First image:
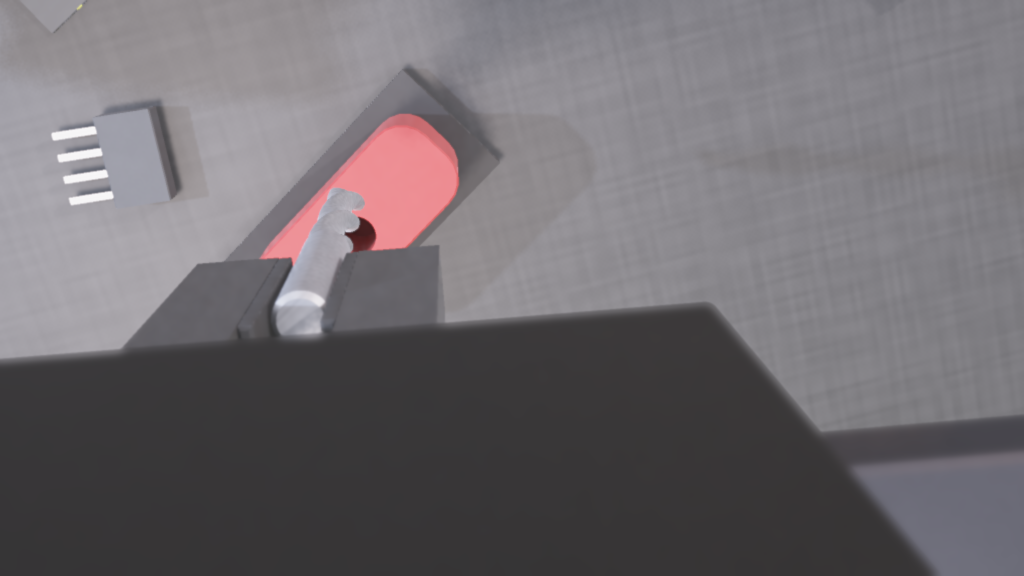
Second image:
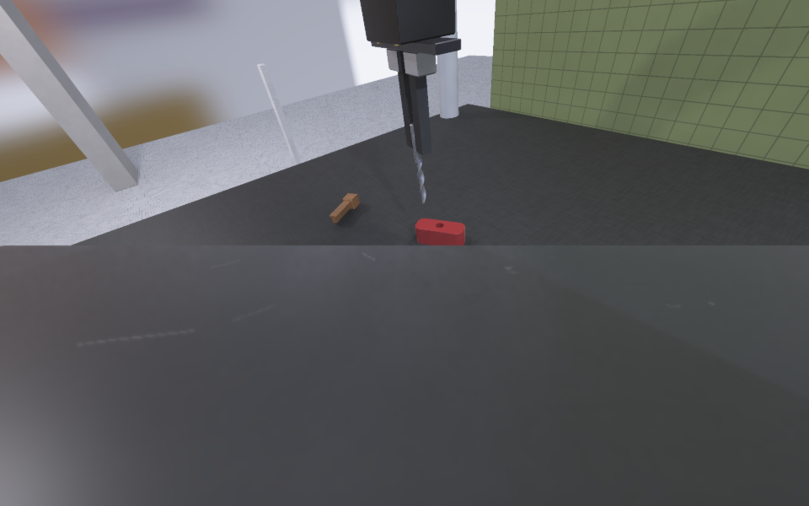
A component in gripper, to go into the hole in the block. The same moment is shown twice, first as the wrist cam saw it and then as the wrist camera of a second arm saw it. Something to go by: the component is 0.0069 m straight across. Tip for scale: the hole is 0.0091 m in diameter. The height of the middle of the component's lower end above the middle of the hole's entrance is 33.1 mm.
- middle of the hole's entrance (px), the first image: (355, 236)
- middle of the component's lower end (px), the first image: (346, 199)
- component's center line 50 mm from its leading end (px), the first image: (322, 265)
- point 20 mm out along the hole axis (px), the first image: (347, 259)
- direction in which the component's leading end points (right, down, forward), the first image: [-0.08, -0.26, 0.96]
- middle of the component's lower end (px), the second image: (423, 202)
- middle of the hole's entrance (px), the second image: (439, 225)
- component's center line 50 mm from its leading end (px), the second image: (417, 153)
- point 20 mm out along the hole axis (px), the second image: (438, 209)
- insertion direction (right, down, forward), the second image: [0.12, 0.76, 0.64]
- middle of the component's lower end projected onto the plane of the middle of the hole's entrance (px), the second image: (426, 228)
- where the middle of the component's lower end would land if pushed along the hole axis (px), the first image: (361, 168)
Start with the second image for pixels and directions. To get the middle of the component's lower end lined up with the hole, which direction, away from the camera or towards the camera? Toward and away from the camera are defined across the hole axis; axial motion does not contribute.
away
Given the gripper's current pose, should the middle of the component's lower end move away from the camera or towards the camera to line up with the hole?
away
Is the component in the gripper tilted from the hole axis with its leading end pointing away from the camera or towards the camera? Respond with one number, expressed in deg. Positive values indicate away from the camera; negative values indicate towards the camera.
-1
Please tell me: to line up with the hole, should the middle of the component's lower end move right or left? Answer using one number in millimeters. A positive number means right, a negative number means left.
14.5
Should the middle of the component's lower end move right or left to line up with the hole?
right
